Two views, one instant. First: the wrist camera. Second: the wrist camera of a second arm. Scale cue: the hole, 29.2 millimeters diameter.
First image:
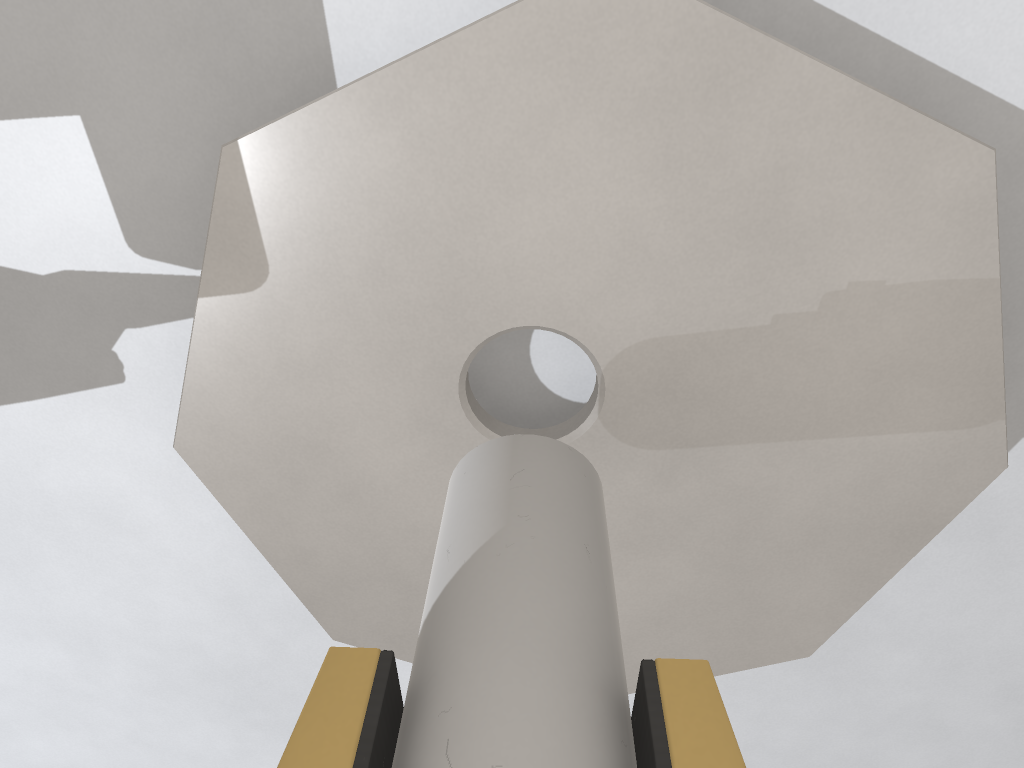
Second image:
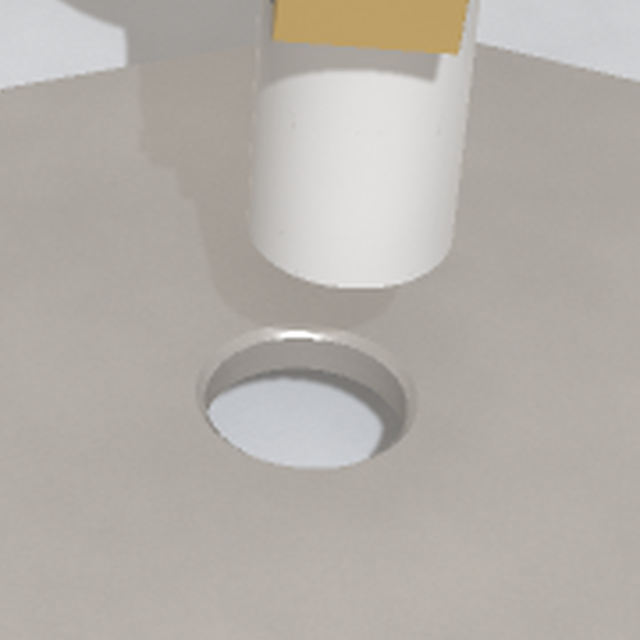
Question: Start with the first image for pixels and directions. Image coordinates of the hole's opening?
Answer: (531, 392)
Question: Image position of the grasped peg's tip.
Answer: (525, 497)
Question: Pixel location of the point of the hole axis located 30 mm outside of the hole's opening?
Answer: (528, 480)
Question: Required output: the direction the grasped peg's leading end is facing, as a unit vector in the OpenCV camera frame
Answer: [0.04, -0.51, 0.86]
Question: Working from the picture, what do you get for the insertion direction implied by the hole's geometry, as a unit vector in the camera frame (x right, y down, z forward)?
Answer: [0.04, -0.51, 0.86]
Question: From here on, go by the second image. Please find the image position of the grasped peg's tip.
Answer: (349, 226)
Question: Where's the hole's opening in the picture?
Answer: (306, 393)
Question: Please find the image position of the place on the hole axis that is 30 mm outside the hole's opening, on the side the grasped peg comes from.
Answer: (319, 223)
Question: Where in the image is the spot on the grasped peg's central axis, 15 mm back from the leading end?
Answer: (357, 134)
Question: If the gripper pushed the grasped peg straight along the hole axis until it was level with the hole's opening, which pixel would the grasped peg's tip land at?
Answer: (335, 396)
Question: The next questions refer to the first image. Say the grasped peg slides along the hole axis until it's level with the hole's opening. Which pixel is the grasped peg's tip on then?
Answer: (528, 408)
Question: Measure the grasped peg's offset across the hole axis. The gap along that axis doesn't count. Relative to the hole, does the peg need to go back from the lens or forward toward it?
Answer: Forward toward the lens, 4.1 mm.
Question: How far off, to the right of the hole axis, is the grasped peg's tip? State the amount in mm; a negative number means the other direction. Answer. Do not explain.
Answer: -0.5
